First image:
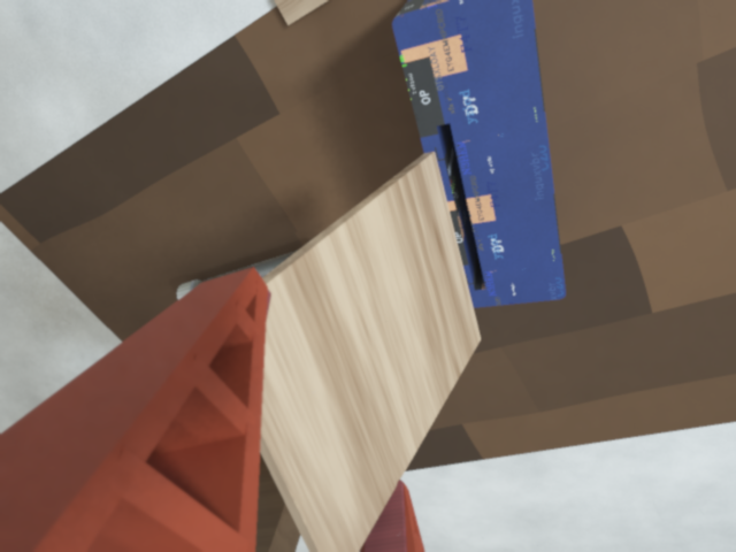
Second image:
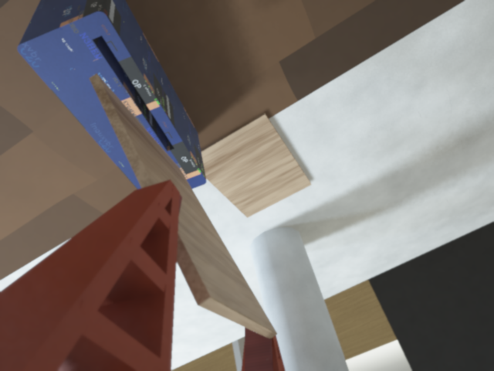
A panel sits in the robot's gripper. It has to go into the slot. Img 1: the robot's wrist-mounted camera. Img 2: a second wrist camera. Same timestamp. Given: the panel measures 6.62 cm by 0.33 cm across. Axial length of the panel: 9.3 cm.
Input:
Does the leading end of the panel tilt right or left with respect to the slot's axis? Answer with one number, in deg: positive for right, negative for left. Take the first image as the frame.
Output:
+17

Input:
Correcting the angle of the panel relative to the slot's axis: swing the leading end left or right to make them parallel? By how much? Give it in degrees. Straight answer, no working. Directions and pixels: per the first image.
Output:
17 deg left

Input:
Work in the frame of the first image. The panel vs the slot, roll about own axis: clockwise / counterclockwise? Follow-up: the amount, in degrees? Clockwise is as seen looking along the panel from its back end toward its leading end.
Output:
3 deg counterclockwise

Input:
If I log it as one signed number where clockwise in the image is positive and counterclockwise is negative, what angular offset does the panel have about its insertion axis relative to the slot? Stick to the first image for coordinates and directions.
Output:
-3°

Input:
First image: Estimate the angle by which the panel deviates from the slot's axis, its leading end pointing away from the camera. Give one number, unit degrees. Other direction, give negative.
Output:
+4
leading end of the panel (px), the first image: (455, 252)
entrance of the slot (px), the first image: (463, 215)
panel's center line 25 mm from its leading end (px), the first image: (423, 292)
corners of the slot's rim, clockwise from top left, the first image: (436, 126), (450, 123), (485, 289), (474, 290)
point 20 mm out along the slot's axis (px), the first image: (459, 246)
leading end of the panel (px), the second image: (142, 131)
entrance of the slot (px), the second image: (139, 102)
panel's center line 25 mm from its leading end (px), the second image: (163, 168)
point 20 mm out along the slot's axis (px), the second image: (139, 127)
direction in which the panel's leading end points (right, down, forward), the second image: [-0.49, -0.68, 0.55]
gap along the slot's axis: 23.2 mm
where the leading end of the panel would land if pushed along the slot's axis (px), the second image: (141, 101)
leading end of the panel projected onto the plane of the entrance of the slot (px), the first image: (459, 215)
